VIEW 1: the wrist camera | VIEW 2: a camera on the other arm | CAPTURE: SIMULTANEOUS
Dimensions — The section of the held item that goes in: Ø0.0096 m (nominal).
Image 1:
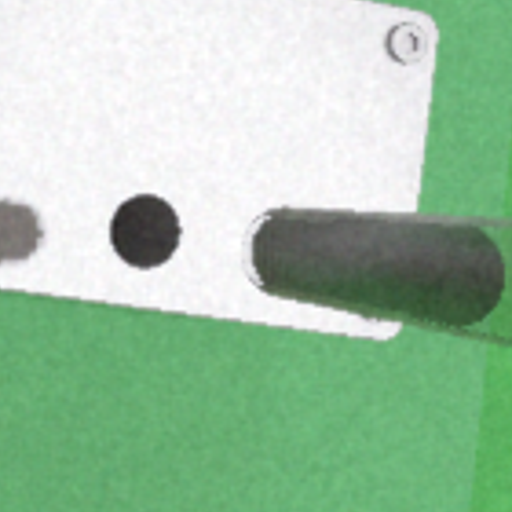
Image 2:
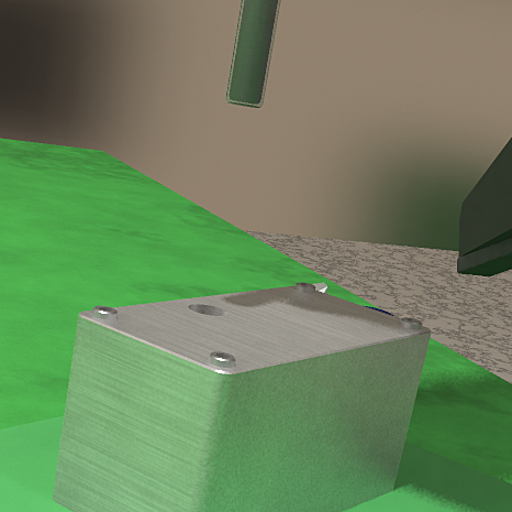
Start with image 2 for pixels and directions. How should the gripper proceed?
Move the held item 1.6 mm towards the camera. Then guide it straight in.
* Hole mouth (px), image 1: (145, 231)
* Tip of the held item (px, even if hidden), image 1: (280, 251)
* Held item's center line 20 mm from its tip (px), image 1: (360, 262)
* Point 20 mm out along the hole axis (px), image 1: (191, 234)
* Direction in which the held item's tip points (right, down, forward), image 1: [-0.31, 0.09, 0.95]
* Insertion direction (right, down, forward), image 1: [-0.31, 0.11, 0.94]
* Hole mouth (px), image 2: (207, 309)
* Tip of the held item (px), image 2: (243, 104)
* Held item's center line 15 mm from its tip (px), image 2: (254, 43)
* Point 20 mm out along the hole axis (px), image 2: (220, 236)
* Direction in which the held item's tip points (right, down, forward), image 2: [-0.16, 0.94, 0.30]
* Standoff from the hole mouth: 53.6 mm
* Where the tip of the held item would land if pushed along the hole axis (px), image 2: (207, 308)
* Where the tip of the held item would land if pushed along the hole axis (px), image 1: (135, 238)
